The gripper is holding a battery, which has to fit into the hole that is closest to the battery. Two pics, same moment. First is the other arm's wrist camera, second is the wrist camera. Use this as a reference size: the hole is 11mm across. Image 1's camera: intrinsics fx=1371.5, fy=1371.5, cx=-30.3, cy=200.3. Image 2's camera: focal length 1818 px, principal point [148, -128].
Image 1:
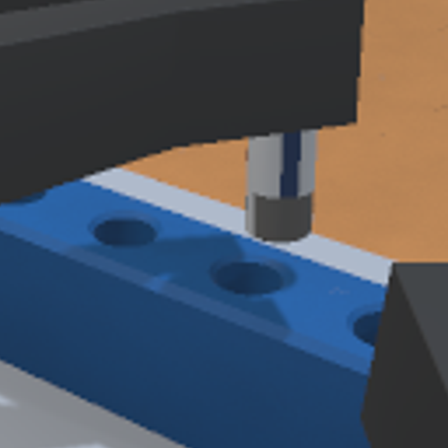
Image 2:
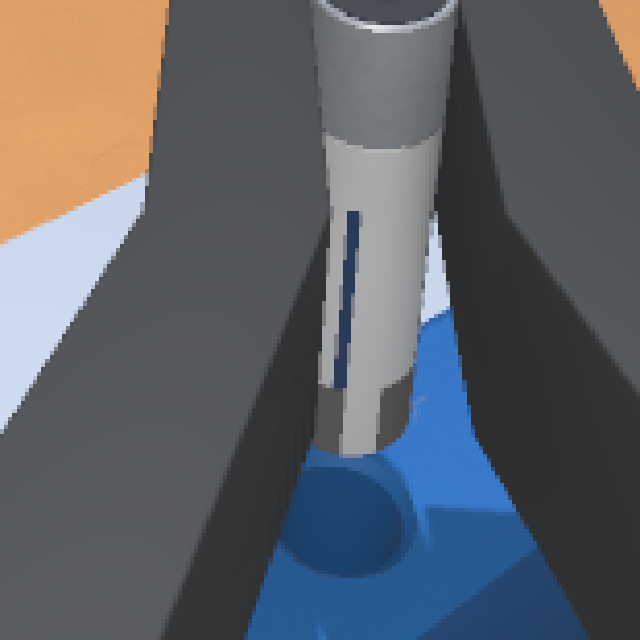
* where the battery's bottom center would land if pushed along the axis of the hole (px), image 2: [333, 468]
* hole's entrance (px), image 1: [249, 273]
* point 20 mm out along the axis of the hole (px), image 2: [375, 344]
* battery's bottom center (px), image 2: [345, 408]
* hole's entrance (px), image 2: [339, 511]
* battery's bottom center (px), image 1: [278, 230]
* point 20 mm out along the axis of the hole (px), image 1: [256, 164]
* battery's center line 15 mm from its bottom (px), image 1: [282, 143]
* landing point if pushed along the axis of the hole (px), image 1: [274, 270]

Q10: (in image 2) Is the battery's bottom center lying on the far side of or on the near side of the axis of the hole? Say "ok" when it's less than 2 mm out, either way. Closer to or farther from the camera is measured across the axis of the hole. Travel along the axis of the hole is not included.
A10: far side

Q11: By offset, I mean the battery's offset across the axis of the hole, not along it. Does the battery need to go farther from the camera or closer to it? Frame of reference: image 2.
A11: Closer to the camera, by 4.2 mm.
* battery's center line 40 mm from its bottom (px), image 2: [380, 26]

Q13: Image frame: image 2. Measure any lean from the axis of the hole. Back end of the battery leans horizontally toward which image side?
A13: Left

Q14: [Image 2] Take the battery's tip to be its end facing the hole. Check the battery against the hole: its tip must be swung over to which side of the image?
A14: Left
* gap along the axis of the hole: 7.5 mm

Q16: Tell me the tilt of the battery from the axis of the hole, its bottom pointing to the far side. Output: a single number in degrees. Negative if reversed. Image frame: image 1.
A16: -4

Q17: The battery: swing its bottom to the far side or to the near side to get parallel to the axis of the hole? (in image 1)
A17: far side
